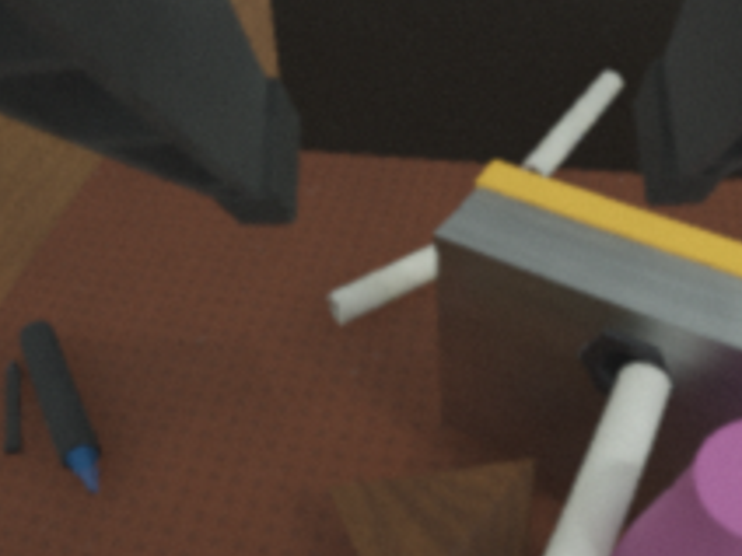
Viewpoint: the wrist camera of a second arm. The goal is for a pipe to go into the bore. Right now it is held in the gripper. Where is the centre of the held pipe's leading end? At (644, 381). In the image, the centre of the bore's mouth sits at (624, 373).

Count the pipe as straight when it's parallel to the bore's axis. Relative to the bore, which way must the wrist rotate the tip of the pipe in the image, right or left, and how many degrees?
Right, 6 degrees
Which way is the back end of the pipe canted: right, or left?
It's canted right.
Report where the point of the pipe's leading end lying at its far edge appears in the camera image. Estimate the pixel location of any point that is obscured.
(636, 395)
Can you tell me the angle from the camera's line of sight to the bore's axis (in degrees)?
51
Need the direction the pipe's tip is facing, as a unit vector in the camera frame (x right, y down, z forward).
[0.38, -0.52, 0.76]
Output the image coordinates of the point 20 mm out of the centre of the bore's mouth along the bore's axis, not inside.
(593, 426)
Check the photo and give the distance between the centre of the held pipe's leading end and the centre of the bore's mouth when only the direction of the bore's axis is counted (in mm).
1
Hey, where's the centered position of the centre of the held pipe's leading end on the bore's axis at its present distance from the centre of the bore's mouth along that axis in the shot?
(623, 375)
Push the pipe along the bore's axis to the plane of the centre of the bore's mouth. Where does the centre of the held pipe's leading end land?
(646, 379)
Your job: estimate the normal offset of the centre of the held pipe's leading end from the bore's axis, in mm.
6
